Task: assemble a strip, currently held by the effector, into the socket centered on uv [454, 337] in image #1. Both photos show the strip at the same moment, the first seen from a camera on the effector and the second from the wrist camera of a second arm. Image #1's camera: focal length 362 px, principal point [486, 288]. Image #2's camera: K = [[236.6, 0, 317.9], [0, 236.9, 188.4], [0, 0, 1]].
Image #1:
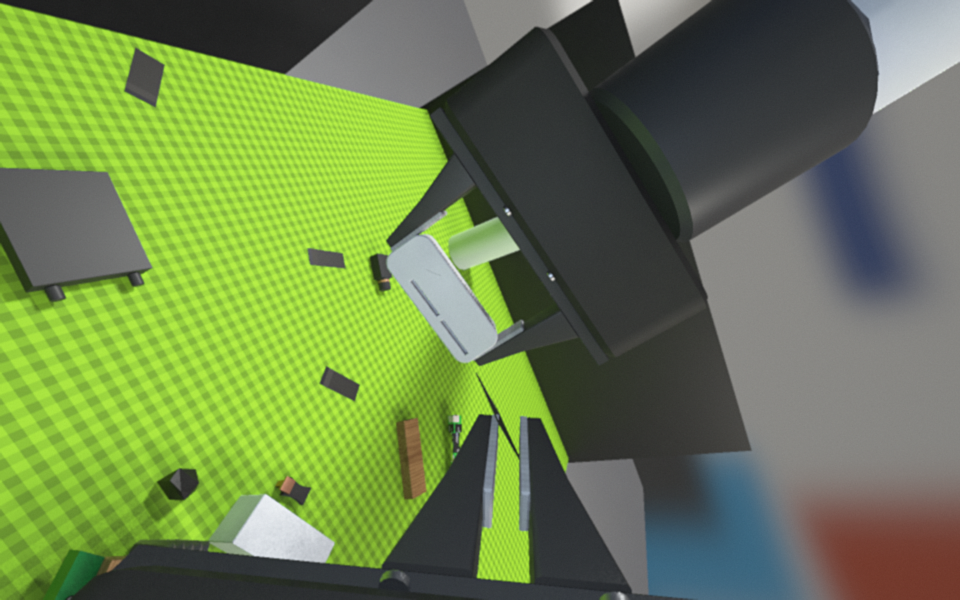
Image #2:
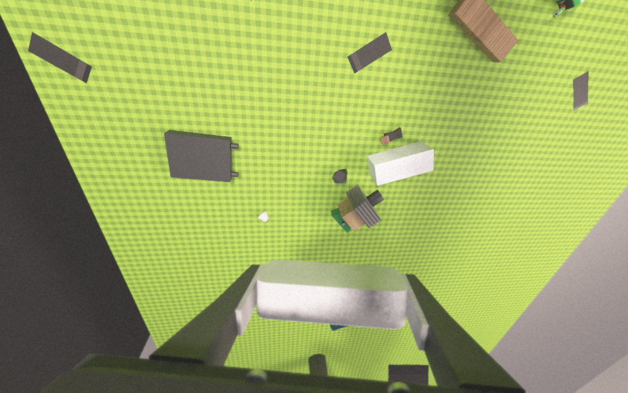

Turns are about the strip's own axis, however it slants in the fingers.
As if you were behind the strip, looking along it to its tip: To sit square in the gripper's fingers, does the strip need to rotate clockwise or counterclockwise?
Clockwise
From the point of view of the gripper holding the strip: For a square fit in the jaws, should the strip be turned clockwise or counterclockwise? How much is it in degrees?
Clockwise, 30°
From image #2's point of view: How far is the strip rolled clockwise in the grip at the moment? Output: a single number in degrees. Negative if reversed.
30
